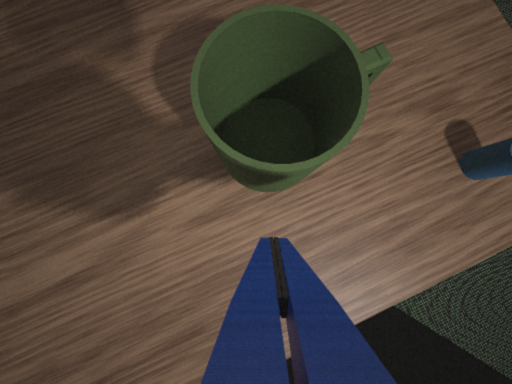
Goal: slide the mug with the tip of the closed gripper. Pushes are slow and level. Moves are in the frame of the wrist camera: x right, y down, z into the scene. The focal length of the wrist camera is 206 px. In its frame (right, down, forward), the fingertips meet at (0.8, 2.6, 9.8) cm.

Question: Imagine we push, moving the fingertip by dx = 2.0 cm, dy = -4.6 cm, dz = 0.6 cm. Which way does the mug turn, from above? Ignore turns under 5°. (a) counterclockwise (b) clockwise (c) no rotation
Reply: a

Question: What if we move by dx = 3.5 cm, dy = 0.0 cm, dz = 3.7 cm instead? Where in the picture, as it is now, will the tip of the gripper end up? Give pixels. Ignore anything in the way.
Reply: (321, 230)

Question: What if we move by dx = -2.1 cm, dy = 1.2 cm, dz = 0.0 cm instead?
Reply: (228, 270)

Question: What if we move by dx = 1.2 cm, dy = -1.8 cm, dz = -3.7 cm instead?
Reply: (324, 218)
